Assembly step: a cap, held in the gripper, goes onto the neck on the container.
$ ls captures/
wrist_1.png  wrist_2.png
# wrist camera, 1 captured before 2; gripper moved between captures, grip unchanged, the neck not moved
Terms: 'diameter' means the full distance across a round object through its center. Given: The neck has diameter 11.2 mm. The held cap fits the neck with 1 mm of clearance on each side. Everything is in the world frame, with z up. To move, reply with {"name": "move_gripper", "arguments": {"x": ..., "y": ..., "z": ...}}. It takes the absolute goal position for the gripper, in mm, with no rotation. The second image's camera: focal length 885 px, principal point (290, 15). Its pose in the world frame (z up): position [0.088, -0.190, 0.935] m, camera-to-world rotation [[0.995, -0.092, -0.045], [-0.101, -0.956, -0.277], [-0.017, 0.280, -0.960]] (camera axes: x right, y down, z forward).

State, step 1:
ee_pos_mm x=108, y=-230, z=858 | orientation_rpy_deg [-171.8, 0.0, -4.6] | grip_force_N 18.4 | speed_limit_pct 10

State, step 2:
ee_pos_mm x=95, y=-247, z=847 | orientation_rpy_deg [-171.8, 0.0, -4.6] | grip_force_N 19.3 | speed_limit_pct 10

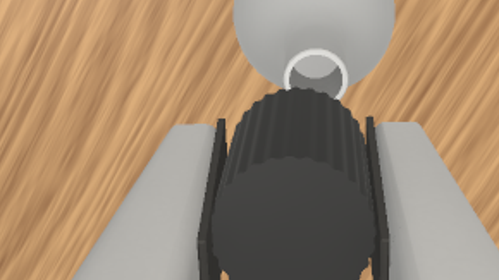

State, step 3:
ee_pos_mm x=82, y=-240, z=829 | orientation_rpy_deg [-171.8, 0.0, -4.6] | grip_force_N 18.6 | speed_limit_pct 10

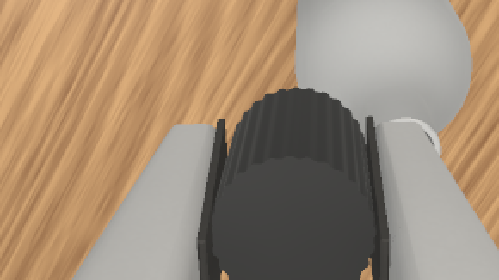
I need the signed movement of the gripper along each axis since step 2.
x=-13, y=7, z=-18
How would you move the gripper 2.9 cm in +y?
{"name": "move_gripper", "arguments": {"x": 82, "y": -211, "z": 829}}
